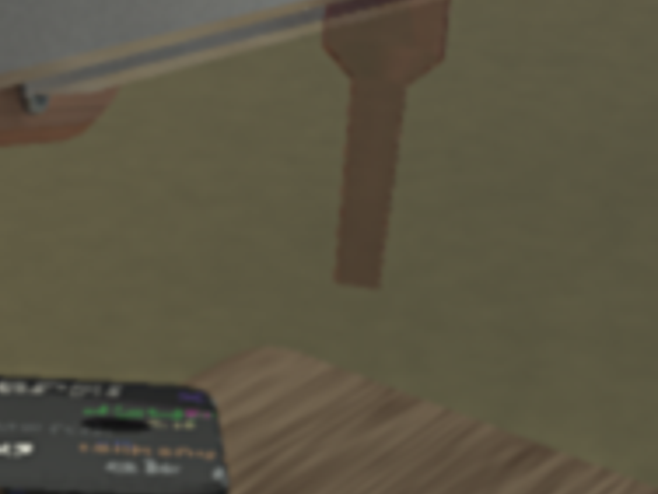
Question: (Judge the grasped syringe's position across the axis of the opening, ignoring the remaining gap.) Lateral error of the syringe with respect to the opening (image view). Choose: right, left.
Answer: Right
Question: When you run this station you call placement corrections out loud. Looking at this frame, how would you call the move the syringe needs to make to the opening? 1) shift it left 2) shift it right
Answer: 1
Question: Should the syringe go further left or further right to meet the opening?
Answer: left
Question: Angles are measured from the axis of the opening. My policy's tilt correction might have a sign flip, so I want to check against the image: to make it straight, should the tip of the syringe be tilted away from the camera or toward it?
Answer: The tip should be tilted away from the camera.
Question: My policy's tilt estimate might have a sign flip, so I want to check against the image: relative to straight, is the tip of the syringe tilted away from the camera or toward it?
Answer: The tip is tilted toward the camera.
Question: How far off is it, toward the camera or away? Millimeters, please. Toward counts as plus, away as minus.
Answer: -9.8 mm
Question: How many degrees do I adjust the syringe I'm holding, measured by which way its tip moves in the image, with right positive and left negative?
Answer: 5°
